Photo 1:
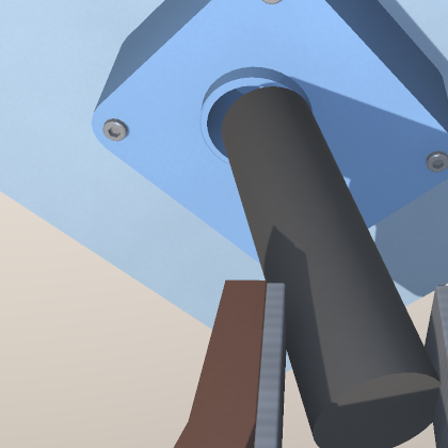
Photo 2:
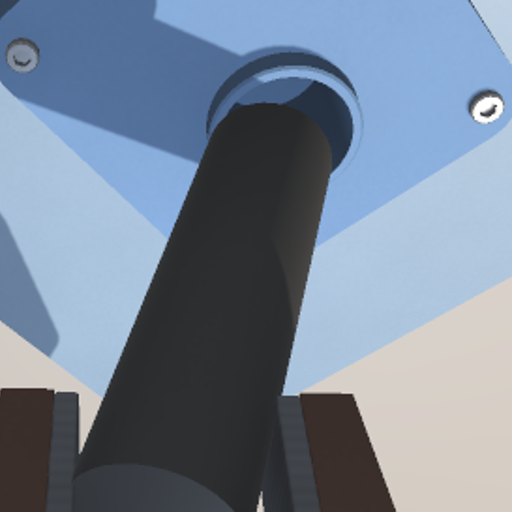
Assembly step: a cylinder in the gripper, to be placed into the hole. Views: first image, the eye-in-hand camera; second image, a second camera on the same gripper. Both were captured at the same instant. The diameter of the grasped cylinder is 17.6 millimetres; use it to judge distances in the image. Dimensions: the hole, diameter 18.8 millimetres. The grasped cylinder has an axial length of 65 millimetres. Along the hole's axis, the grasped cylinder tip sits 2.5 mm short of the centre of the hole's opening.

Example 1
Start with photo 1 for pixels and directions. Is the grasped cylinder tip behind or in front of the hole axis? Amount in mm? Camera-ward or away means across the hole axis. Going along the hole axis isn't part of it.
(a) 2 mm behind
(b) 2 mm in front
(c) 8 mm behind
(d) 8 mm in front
b
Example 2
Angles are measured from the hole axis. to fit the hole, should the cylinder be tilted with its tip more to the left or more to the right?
right
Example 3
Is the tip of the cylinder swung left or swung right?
It's swung left.
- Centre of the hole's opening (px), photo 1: x=255, y=128
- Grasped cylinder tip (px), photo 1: x=267, y=127
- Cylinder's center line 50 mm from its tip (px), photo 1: x=345, y=326
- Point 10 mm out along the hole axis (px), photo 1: x=252, y=159
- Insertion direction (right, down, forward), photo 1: [0.00, -0.68, 0.73]
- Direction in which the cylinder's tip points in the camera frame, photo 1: [-0.27, -0.66, 0.70]
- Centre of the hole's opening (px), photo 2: x=285, y=138
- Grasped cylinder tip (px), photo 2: x=268, y=159
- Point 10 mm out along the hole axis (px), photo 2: x=295, y=177
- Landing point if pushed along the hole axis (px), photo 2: x=266, y=149
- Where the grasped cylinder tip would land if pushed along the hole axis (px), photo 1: x=268, y=119
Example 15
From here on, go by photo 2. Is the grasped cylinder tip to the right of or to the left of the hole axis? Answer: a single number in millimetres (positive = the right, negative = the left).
-3
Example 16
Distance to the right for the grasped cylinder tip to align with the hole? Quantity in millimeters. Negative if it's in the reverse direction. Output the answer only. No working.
3
